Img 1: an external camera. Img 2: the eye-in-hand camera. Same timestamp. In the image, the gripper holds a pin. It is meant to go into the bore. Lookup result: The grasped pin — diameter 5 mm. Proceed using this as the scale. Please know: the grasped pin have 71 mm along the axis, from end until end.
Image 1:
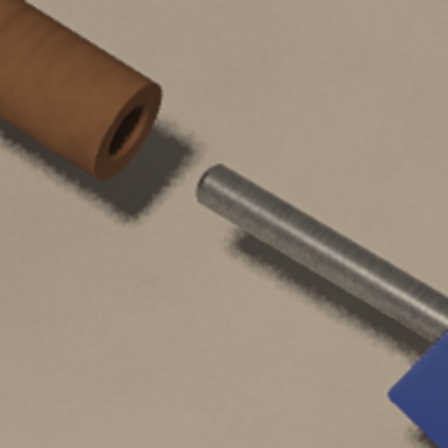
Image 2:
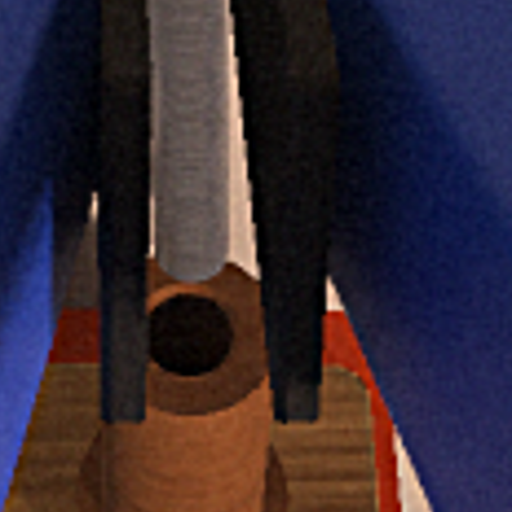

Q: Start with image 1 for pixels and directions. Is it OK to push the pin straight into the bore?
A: Yes. It's lined up and straight, so push it straight in.
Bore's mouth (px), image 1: (128, 132)
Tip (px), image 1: (204, 180)
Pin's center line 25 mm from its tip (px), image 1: (392, 290)
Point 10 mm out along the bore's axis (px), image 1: (199, 177)
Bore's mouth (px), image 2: (188, 330)
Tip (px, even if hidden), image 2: (191, 253)
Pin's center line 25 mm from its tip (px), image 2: (185, 37)
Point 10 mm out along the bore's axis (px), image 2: (191, 258)
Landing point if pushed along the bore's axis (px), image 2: (188, 331)
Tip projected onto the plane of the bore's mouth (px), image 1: (128, 131)
